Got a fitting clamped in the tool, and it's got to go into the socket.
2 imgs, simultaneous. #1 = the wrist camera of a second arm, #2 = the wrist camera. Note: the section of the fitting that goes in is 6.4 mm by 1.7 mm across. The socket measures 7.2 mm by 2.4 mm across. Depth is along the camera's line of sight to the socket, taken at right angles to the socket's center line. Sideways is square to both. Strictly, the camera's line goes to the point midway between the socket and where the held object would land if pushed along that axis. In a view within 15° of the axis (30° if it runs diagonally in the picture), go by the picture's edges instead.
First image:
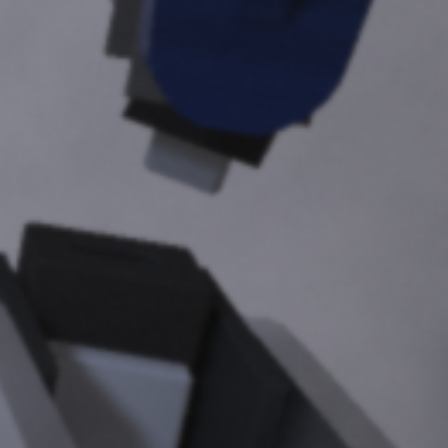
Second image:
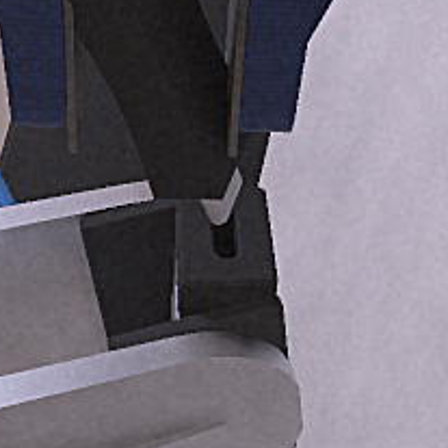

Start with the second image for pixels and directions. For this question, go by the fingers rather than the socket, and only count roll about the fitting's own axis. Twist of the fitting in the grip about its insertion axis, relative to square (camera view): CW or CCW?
CW

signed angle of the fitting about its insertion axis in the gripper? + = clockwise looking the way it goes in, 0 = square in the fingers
+20°

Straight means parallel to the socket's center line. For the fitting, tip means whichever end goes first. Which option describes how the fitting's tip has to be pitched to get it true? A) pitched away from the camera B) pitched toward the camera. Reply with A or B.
B

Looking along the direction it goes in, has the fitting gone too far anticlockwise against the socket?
No

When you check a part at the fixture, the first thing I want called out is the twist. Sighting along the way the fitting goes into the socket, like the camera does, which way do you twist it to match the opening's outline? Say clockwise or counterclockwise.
counterclockwise

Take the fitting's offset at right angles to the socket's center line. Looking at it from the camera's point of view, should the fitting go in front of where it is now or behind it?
behind

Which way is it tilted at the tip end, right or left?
right

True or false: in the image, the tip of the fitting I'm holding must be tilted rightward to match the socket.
False

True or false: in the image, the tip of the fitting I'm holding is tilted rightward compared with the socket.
True
